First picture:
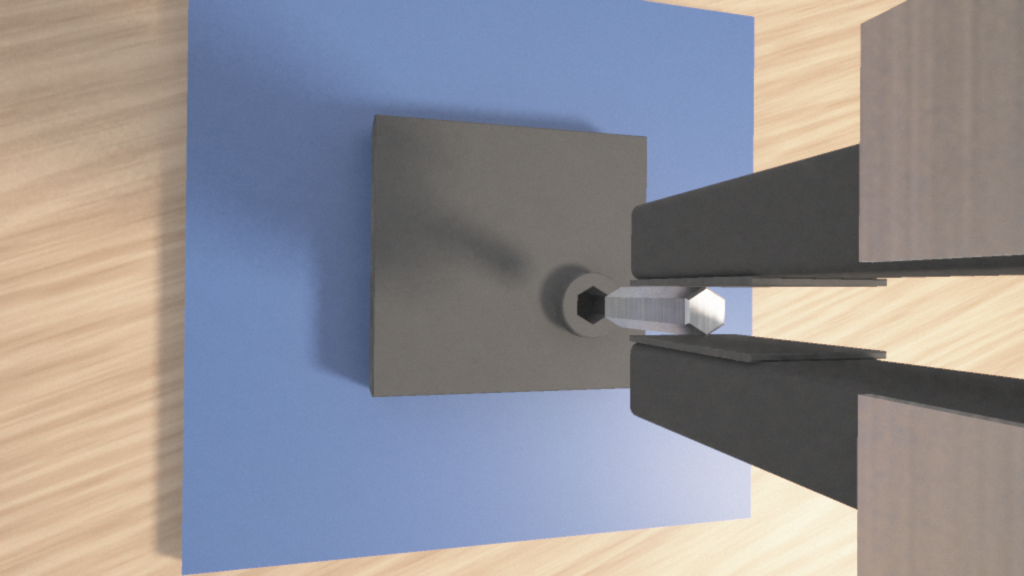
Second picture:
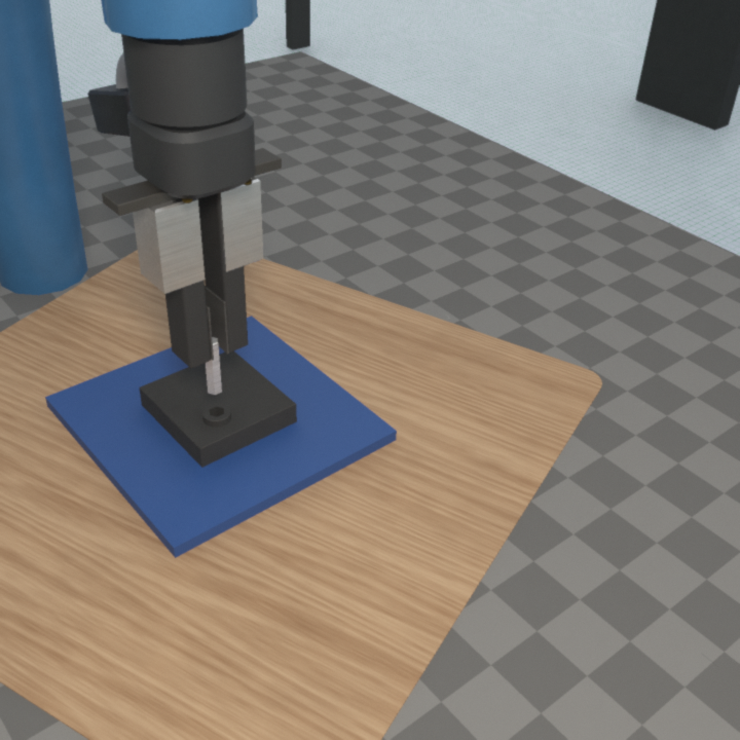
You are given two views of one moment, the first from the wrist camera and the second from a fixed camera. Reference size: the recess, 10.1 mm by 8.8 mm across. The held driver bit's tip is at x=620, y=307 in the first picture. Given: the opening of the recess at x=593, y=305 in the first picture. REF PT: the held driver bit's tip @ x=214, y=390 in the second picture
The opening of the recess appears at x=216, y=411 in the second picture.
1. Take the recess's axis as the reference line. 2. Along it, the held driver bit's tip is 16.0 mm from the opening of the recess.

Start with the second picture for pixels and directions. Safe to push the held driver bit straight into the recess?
Yes. It's lined up and straight, so slide it straight in.
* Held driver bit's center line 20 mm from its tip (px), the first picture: x=662, y=309
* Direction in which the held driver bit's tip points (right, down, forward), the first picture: [-0.26, 0.01, 0.96]
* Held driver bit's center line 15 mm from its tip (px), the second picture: x=213, y=370
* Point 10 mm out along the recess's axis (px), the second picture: x=215, y=398
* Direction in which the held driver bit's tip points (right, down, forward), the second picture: [-0.04, 0.80, 0.60]
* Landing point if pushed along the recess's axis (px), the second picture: x=216, y=411
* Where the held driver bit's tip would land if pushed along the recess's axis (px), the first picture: x=593, y=305

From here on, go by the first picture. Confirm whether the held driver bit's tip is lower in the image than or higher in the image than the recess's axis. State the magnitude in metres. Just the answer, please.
0.0001 m lower

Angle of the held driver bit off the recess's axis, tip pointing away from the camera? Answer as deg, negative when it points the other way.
0
